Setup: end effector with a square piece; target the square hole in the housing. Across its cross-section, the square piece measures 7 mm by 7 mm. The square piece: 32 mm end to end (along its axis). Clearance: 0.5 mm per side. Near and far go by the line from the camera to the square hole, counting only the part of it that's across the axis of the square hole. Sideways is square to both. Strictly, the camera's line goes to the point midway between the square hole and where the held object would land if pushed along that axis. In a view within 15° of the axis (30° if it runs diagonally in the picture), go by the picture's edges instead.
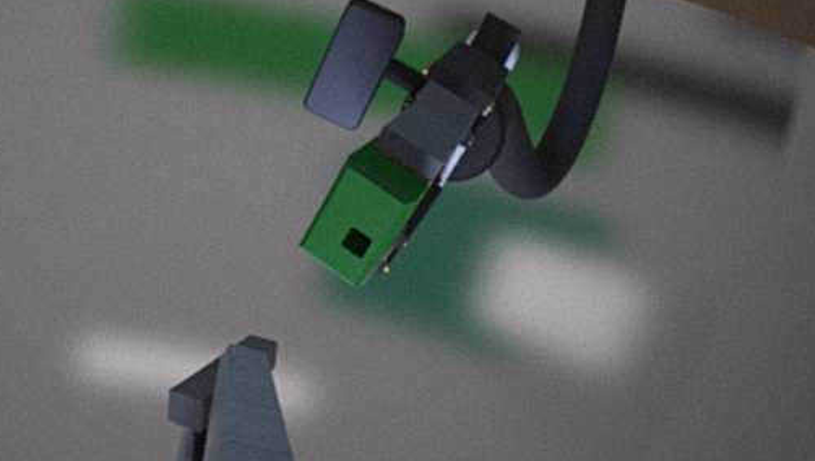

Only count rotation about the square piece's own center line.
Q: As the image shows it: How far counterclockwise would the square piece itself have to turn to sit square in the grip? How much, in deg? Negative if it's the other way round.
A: -27
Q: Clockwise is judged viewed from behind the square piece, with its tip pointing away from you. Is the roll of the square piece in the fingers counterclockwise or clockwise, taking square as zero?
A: Counterclockwise
